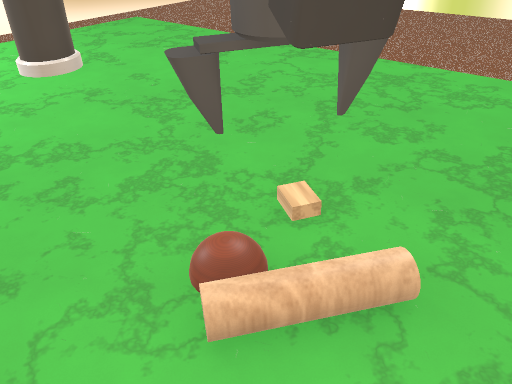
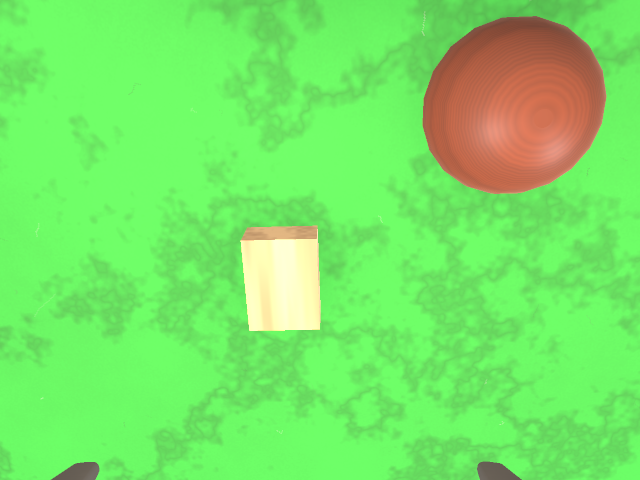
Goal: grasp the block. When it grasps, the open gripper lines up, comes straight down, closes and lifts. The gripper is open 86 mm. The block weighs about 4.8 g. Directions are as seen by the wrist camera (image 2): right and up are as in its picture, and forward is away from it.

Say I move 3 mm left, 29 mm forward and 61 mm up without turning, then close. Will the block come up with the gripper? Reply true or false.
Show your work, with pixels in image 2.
Open fingertips: (136, 210) and (434, 207)
Their height above the table: 10 mm
Way in: clear.
Between the pads: nothing. They close 6 mm to the side of it.
Answer: false
